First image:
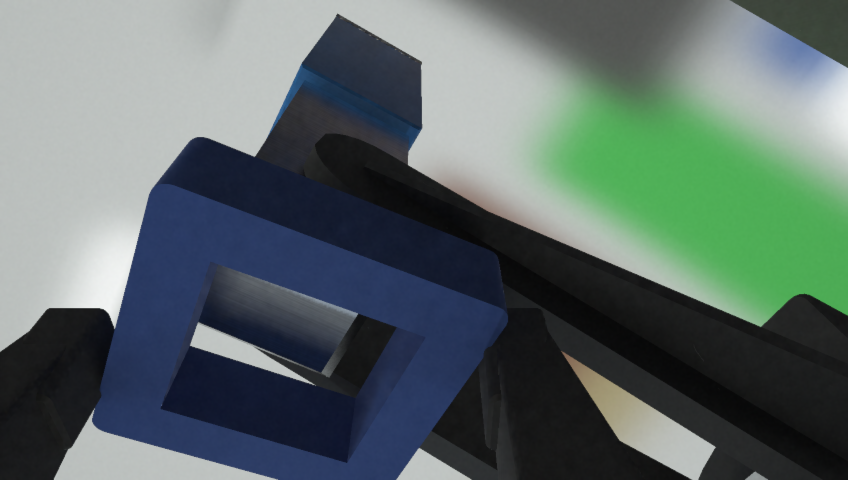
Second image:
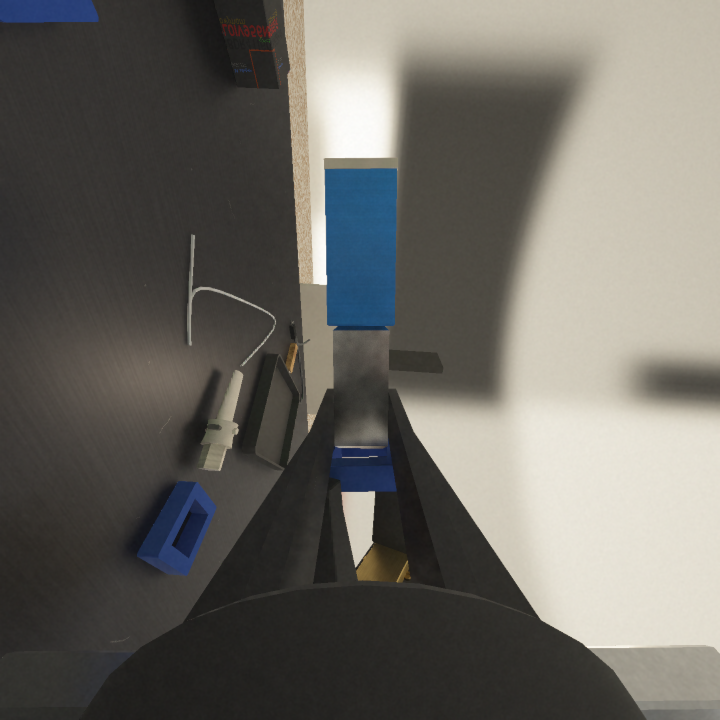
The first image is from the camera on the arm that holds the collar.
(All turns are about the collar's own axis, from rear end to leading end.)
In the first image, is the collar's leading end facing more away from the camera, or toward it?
Away
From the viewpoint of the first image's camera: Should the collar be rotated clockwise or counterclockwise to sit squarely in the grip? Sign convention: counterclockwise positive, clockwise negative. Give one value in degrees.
25
